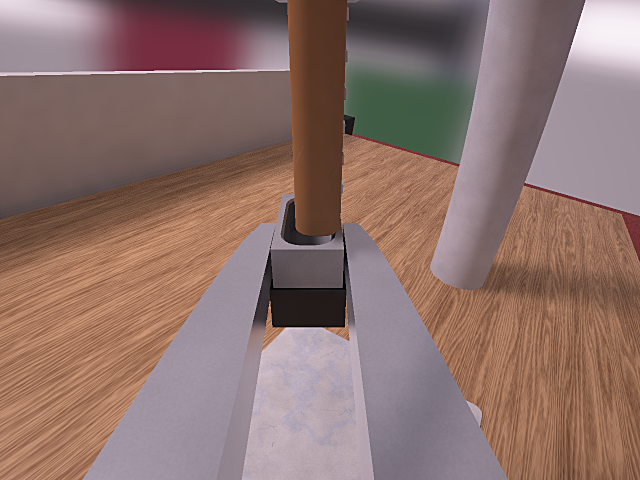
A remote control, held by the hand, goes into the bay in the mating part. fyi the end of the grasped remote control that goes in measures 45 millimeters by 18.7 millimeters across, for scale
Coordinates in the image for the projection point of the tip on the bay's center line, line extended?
[308, 215]

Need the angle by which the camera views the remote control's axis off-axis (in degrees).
64

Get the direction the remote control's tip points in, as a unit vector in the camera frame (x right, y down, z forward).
[0.00, 0.86, 0.50]

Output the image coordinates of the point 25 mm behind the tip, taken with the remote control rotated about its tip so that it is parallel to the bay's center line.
[317, 158]

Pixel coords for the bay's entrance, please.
[309, 217]

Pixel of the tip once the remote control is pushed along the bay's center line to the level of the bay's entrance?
[318, 215]

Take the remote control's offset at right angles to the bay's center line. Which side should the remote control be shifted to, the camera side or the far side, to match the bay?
The camera side, 2 mm.

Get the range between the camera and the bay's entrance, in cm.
17.0 cm

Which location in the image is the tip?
[318, 212]

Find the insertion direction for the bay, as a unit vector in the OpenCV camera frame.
[0.00, 0.87, 0.50]

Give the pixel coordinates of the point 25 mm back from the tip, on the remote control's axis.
[317, 159]

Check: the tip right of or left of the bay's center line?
Right

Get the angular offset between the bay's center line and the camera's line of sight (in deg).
64
